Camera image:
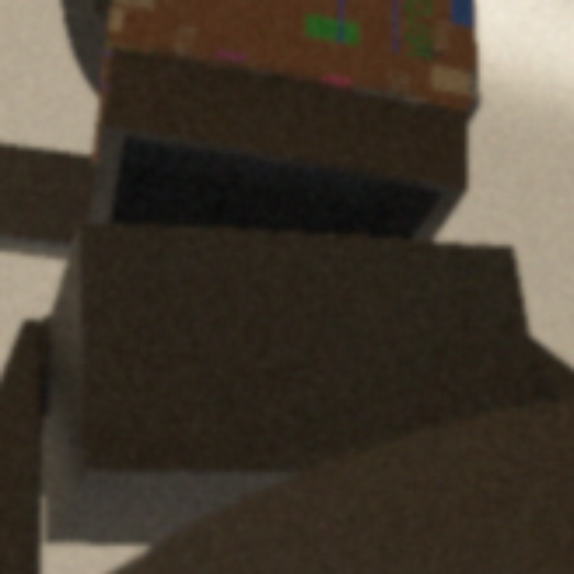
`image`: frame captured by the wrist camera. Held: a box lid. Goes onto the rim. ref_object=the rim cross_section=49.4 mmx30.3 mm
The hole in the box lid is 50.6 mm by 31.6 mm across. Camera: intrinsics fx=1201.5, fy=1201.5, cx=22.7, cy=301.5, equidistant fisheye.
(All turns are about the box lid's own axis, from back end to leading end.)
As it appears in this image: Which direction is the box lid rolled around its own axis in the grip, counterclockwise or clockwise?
Clockwise
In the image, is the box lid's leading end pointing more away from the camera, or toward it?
Away
